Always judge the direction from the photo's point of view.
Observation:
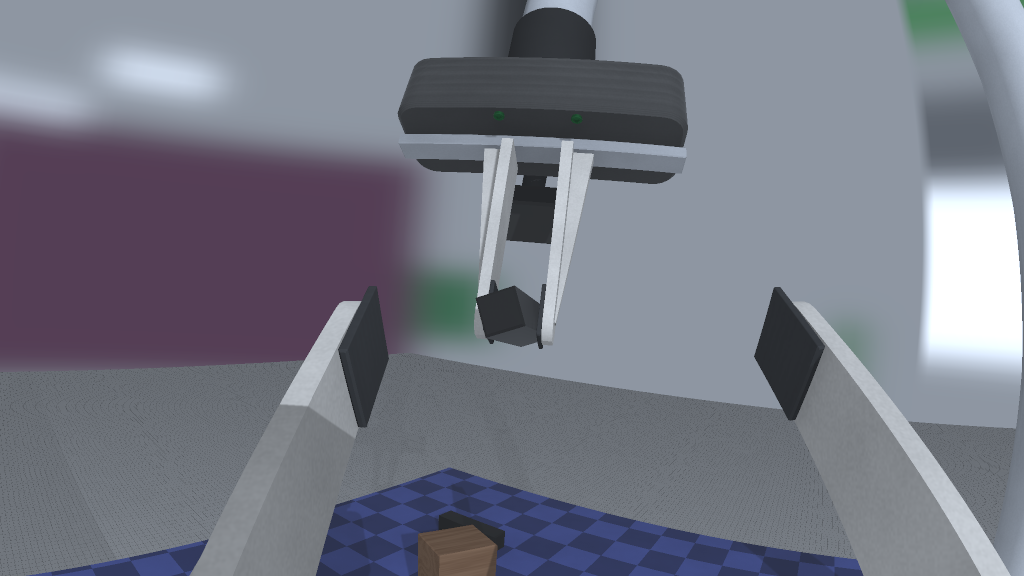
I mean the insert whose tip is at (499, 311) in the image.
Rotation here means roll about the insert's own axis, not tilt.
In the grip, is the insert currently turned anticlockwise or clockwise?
Anticlockwise
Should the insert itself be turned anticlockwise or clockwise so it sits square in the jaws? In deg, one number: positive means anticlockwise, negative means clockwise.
-21
